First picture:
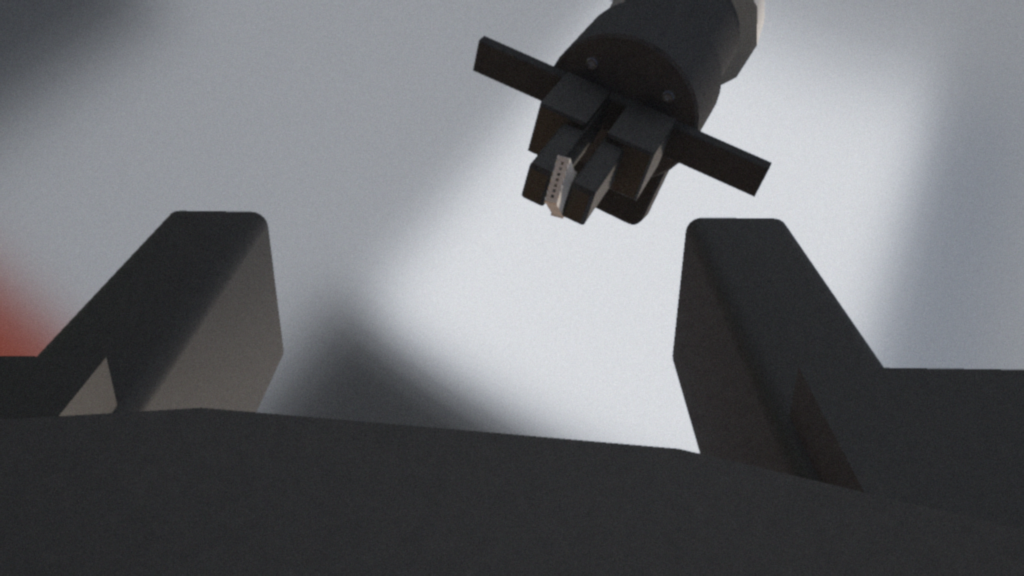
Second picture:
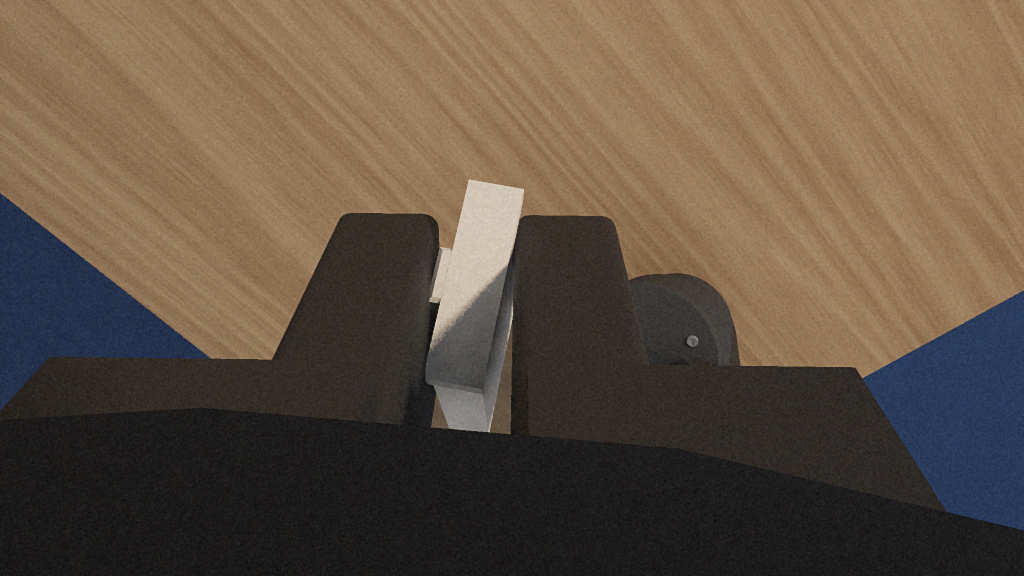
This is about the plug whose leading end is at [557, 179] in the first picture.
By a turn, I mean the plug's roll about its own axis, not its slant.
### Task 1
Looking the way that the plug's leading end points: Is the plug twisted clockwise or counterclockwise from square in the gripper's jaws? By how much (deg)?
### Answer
10.2° clockwise
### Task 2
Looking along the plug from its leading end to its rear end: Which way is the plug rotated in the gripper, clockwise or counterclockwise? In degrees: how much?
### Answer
10.2° counterclockwise
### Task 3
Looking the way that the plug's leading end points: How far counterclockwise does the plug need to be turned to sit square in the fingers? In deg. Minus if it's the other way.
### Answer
10.2
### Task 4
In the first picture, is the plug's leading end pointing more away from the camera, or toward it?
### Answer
toward
